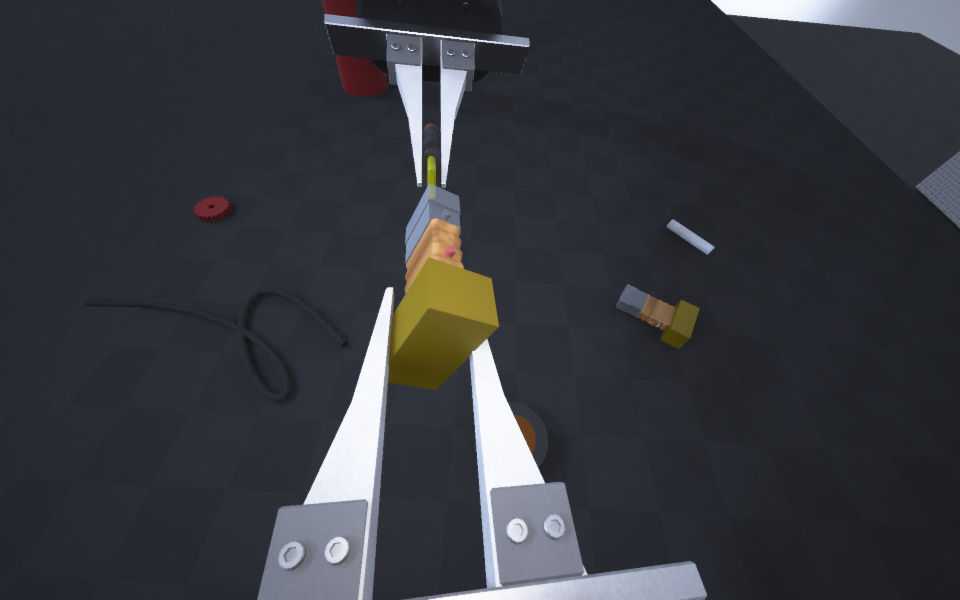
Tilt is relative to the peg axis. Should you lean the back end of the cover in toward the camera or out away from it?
toward
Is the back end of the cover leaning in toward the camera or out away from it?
away
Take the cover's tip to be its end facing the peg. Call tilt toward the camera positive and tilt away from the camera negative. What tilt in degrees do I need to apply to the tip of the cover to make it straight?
-15°
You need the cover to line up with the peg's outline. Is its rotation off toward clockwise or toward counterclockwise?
It's off toward clockwise.
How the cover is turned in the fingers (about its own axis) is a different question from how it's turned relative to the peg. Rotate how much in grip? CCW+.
+24°
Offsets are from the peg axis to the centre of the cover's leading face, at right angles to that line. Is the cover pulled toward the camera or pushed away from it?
pushed
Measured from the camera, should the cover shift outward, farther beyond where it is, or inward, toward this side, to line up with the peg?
Inward
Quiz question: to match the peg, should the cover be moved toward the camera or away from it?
Toward it
